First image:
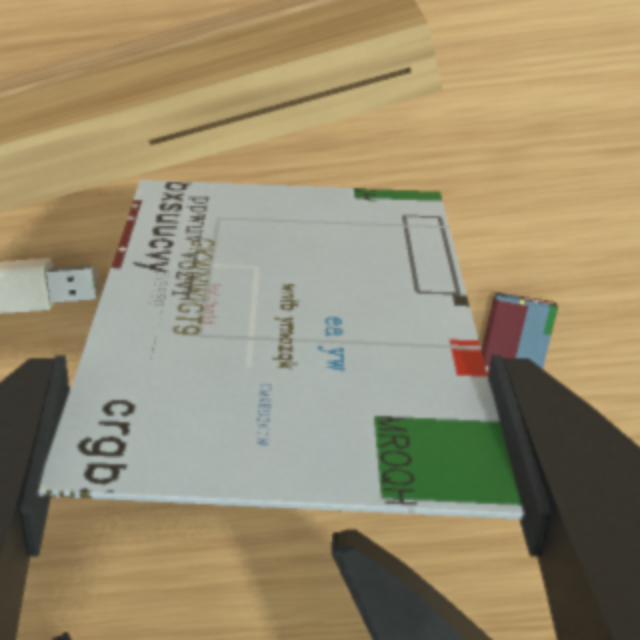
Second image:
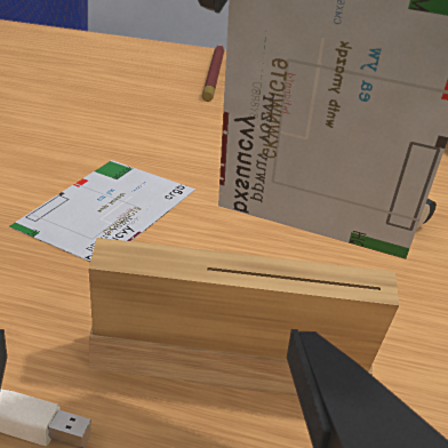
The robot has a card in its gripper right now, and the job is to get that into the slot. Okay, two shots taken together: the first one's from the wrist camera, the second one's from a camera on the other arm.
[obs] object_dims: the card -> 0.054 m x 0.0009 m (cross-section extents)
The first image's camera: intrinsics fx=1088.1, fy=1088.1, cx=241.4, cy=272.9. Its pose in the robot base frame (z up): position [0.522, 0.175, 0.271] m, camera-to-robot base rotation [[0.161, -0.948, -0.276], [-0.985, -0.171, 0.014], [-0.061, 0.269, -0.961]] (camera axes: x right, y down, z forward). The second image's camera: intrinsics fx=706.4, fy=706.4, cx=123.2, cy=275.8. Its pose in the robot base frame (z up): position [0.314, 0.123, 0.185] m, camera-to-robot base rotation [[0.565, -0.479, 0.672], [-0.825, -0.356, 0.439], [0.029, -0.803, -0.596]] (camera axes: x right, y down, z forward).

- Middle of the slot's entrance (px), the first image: (277, 107)
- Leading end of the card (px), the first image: (289, 187)
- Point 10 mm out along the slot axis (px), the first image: (279, 124)
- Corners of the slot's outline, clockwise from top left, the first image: (153, 138), (404, 68), (406, 74), (155, 144)
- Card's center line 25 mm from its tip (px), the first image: (287, 251)
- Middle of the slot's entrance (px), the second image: (292, 278)
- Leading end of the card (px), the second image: (308, 230)
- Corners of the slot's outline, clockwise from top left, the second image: (210, 267), (376, 286), (377, 289), (210, 270)
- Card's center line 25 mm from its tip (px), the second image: (321, 162)
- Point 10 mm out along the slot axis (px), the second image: (298, 257)
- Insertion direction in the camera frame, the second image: [0.01, 0.66, 0.75]
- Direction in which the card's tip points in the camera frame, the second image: [0.06, 0.66, 0.75]
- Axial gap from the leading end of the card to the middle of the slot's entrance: 27.3 mm
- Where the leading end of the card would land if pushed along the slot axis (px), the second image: (291, 292)
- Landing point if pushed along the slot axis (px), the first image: (284, 134)

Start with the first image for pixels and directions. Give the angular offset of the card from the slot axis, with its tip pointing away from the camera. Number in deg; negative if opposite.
-0.8

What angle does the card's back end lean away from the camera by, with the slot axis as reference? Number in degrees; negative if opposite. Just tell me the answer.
0.8

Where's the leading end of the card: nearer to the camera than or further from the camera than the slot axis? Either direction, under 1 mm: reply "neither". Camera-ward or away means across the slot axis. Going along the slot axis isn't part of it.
Further

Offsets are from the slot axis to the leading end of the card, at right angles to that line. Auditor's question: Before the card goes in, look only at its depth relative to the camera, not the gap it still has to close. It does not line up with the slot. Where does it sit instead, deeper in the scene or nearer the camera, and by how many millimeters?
Deeper in the scene, 5.9 mm

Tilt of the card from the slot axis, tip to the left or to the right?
Right

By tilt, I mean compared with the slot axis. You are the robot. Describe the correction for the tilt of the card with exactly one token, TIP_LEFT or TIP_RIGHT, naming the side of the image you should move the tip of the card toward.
TIP_LEFT

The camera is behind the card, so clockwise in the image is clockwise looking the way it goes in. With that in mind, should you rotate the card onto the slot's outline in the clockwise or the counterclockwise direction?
Rotate it in the counterclockwise direction.

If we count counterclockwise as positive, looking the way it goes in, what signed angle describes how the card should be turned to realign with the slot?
17.4°

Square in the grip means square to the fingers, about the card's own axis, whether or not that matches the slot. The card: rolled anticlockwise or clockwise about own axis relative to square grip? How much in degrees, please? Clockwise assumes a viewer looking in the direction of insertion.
1.0° clockwise

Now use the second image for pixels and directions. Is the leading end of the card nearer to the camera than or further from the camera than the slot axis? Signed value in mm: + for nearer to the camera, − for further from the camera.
5.9
